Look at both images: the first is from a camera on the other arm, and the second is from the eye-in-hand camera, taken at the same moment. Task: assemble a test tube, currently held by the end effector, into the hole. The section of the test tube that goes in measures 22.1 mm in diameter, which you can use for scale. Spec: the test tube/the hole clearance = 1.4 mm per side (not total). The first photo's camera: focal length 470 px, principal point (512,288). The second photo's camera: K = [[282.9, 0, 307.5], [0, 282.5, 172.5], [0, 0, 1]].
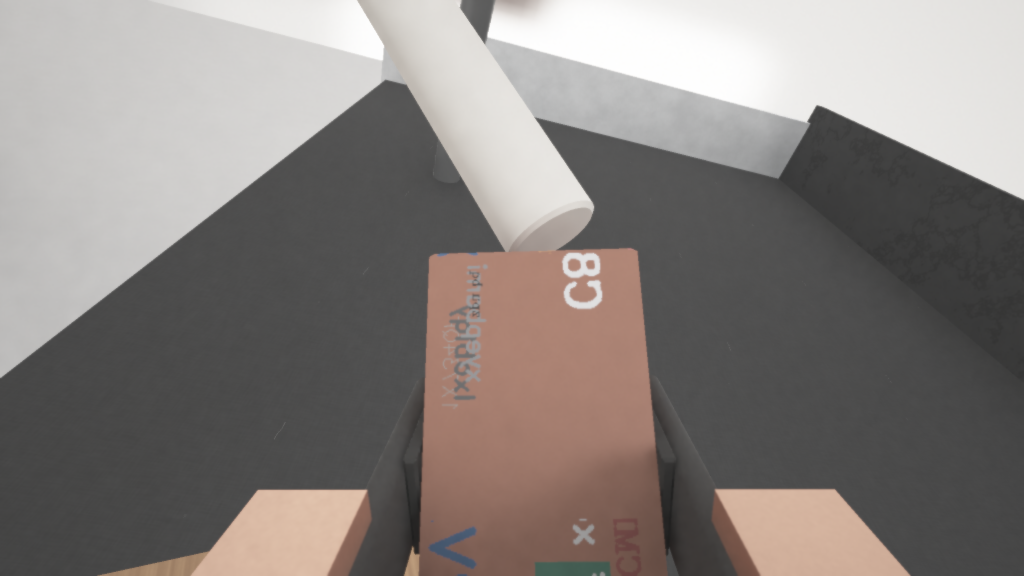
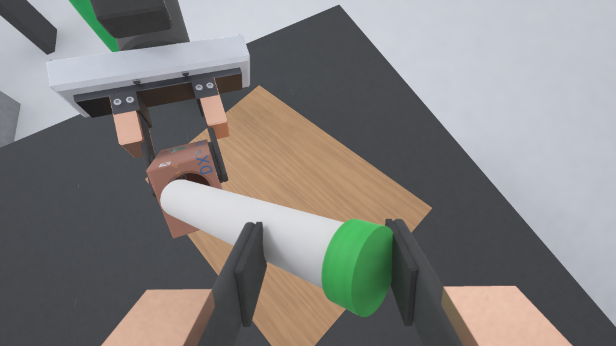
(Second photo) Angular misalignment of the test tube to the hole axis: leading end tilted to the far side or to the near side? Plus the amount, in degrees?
far side, 11°

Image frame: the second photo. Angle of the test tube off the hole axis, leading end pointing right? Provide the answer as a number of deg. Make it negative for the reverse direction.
-26

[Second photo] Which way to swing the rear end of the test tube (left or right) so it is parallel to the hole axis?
left
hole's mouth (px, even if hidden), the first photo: (529,281)
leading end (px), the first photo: (553,236)
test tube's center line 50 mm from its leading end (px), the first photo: (453,78)
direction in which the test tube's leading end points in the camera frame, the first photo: [0.48, 0.83, -0.28]
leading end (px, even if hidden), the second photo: (179,197)
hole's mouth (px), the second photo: (190,192)
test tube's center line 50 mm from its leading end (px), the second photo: (225,214)
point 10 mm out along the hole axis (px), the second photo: (190,197)
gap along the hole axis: 9.9 mm
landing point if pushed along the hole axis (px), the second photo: (180,192)
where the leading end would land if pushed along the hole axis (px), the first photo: (555,278)

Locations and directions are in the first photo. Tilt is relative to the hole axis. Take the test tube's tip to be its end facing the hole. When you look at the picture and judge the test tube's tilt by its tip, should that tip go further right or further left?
The tip should go further left.

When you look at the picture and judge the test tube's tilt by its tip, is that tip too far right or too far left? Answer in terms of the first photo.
The tip is too far right.

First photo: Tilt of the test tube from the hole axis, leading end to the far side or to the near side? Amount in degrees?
near side, 1°

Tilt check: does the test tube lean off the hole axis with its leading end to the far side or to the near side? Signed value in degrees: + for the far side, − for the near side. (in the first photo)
-1
